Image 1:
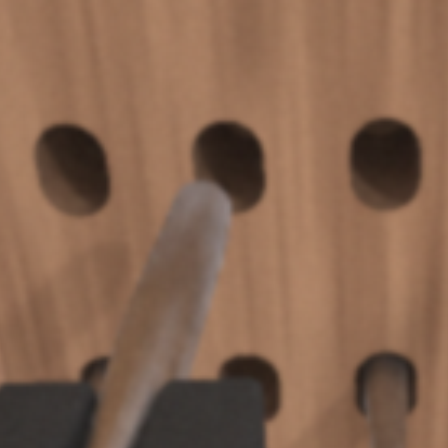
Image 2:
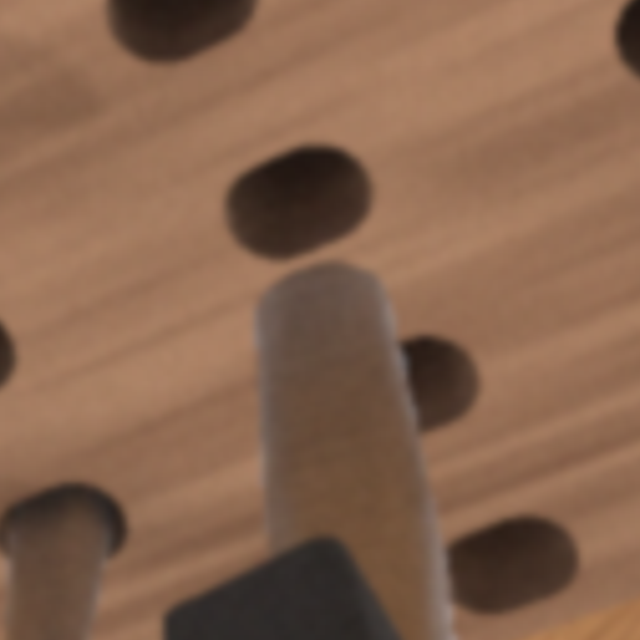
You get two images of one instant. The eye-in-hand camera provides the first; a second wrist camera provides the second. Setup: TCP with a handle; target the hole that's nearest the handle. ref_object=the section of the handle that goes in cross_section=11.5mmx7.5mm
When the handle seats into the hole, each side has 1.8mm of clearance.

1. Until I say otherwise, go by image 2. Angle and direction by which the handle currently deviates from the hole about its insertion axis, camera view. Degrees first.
8° clockwise
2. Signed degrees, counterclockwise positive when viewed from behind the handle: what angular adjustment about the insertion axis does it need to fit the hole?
+8
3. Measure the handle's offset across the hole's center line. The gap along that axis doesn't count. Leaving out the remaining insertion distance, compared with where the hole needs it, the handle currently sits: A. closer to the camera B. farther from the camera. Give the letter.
A
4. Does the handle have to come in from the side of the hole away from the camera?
No
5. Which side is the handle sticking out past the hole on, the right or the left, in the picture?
right
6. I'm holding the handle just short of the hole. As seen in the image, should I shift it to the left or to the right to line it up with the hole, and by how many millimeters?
To the left, 0.9 mm
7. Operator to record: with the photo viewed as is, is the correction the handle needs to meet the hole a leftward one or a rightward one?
Leftward
